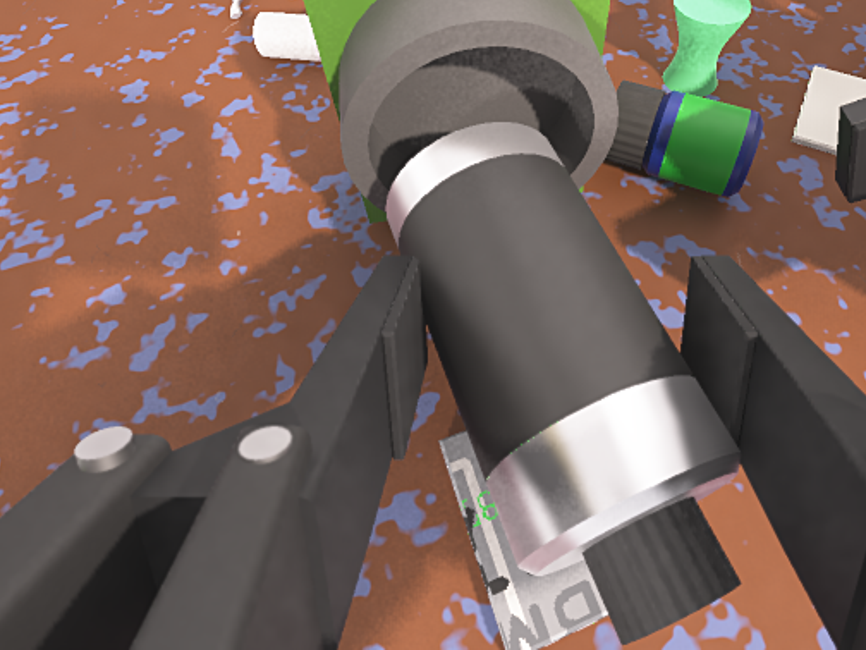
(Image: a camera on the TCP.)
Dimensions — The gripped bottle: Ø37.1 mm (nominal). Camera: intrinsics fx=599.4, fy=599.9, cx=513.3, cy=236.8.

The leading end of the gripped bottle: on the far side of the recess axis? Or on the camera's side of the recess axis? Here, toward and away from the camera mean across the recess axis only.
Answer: far side

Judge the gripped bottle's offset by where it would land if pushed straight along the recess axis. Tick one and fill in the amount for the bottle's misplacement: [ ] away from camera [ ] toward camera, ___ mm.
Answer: Away from camera, 6.7 mm

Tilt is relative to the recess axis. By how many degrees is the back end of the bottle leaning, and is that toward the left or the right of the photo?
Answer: 11.5°, toward the right.

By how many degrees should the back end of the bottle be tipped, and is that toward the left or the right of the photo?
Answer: 11.5°, toward the left.

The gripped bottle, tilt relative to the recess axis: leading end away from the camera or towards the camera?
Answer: towards

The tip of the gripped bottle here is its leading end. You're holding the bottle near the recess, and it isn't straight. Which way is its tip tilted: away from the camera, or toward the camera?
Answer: toward
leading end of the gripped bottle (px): (470, 184)
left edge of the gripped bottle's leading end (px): (395, 213)
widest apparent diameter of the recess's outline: 228 px
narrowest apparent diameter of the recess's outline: 168 px
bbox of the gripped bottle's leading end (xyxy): [393, 123, 541, 235]
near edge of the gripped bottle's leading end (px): (458, 130)
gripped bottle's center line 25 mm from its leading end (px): (517, 279)
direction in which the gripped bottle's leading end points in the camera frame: [-0.39, -0.76, 0.52]
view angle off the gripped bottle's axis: 52.3°
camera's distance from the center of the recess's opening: 12.4 cm
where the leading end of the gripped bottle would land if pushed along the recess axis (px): (467, 171)
